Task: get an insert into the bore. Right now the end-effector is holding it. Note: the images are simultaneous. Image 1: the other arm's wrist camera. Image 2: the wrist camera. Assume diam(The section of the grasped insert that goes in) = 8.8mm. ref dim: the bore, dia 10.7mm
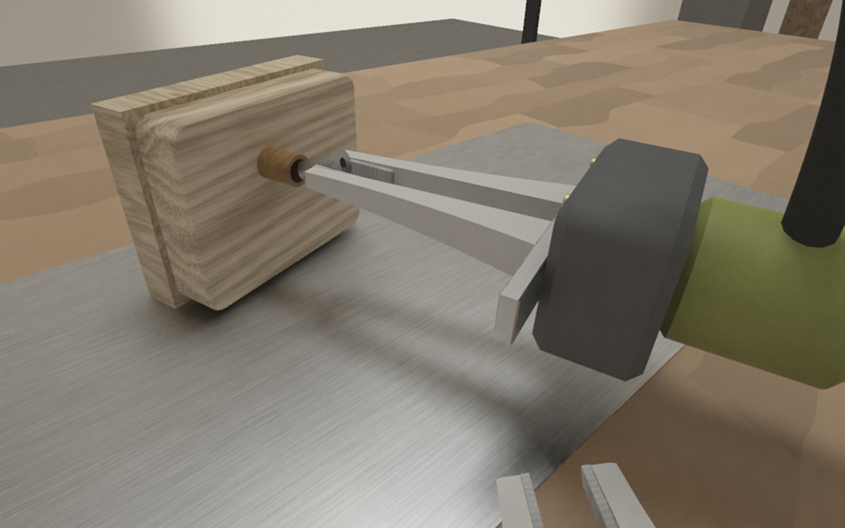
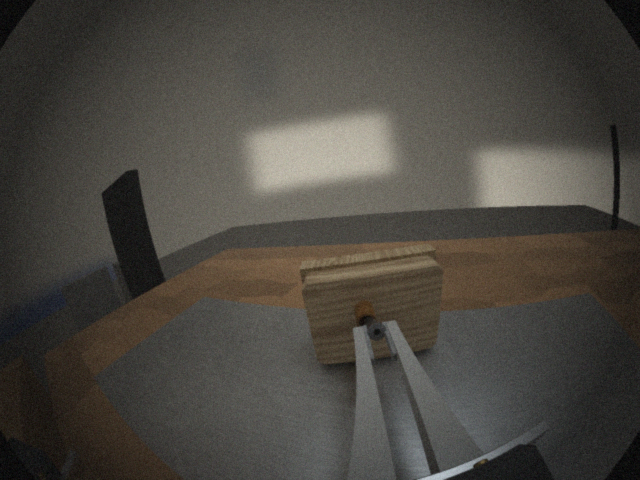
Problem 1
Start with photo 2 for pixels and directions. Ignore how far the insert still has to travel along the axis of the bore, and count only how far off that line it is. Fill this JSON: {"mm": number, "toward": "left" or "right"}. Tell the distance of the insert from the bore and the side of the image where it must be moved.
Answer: {"mm": 1.8, "toward": "left"}
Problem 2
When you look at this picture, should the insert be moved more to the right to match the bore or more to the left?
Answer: left
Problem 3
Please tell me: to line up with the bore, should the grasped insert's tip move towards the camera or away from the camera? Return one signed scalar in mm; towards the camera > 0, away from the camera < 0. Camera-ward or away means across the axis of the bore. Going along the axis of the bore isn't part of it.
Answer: 0.5
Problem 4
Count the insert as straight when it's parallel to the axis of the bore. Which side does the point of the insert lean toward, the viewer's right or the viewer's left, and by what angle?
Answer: The viewer's left, 10°
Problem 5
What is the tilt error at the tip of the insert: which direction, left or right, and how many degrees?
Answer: Left, 10°
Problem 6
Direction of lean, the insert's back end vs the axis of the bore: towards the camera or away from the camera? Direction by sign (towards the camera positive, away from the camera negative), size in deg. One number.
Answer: 19
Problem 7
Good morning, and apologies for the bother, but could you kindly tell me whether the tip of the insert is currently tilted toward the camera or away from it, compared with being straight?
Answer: Away
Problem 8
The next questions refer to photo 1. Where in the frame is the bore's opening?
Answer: (298, 170)
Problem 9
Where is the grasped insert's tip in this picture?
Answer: (304, 171)
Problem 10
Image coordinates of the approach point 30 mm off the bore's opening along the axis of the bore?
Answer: (354, 186)
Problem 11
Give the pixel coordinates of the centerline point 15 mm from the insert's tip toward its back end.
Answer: (332, 165)
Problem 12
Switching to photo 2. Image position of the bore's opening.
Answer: (366, 321)
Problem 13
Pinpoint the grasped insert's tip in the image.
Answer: (369, 323)
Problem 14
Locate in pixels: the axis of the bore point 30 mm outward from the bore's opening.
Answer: (372, 350)
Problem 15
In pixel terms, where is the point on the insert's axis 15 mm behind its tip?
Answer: (374, 329)
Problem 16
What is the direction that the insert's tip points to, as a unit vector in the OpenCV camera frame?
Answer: [-0.02, 0.09, 1.00]
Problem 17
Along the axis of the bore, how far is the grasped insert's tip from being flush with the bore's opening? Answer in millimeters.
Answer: 1.8 mm
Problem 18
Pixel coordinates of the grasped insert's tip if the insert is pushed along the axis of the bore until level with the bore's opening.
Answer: (369, 321)
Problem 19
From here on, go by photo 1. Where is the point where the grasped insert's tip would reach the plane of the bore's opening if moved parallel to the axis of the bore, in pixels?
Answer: (301, 170)
